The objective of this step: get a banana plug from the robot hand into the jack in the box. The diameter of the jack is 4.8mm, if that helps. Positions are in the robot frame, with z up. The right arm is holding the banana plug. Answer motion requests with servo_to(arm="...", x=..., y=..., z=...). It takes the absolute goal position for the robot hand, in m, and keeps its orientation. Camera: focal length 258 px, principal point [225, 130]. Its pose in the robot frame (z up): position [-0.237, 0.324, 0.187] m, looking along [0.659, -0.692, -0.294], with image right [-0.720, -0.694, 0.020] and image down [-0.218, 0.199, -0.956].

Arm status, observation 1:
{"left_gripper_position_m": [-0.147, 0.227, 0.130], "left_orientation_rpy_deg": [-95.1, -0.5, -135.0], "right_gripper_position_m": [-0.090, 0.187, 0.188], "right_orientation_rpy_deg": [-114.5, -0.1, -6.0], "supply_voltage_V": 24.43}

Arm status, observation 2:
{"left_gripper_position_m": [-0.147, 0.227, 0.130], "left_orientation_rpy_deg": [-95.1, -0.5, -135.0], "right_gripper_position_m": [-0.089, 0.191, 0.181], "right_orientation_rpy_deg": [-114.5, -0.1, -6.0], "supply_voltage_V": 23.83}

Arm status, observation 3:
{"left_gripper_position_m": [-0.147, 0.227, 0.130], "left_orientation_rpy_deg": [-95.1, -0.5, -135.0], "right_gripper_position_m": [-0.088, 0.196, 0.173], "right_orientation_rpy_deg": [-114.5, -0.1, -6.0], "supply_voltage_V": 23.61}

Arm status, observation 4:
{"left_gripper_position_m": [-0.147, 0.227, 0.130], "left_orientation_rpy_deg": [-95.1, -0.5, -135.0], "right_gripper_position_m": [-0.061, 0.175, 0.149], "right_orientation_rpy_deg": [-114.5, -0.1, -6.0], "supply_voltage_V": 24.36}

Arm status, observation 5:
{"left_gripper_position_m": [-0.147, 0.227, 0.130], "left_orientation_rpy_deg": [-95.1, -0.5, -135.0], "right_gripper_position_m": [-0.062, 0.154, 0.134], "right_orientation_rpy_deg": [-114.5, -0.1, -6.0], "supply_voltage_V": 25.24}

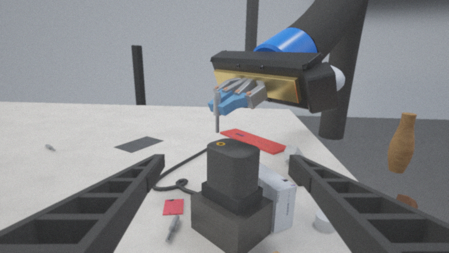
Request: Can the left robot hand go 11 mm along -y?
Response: servo_to(arm="left", x=-0.147, y=0.216, z=0.130)
